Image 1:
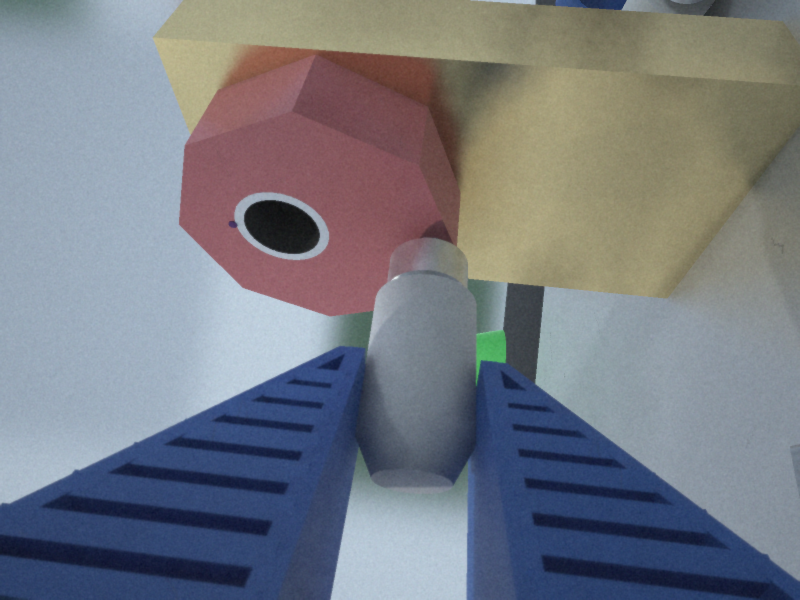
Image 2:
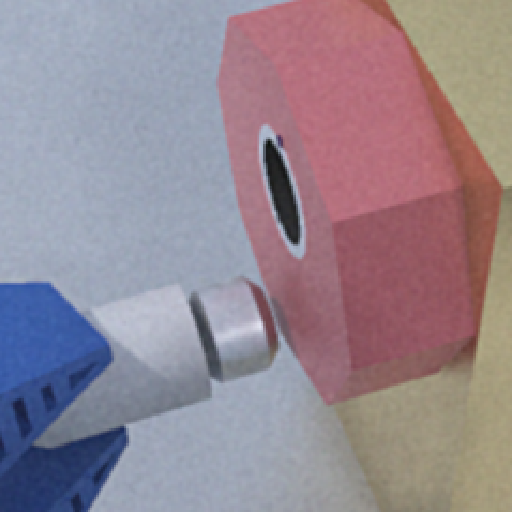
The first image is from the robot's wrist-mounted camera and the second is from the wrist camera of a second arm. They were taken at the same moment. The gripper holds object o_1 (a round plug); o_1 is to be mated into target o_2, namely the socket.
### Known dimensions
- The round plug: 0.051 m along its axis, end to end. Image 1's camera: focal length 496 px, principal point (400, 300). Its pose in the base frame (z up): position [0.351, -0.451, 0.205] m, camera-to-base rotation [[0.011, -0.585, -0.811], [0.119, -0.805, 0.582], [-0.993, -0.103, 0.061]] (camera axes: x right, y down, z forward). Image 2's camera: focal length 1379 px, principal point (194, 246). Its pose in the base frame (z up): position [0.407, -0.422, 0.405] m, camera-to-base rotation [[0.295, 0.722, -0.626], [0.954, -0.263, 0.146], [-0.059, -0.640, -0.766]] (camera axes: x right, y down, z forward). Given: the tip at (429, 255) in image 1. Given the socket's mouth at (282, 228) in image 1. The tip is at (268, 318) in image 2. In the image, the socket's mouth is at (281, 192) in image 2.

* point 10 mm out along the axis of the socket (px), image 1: (270, 261)
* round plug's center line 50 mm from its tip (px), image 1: (412, 479)
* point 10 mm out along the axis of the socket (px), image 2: (222, 208)
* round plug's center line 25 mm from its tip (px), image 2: (134, 358)
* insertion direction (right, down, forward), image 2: [0.95, -0.26, 0.15]
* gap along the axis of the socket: 2.4 mm
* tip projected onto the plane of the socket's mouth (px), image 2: (280, 314)
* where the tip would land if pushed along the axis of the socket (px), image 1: (430, 248)
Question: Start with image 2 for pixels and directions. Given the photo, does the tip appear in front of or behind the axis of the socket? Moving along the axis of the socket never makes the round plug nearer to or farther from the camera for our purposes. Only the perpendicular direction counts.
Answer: behind
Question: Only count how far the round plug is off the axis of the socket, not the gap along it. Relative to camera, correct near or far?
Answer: Near
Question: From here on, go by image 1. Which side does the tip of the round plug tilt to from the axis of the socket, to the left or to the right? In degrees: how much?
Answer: left, 1.5°
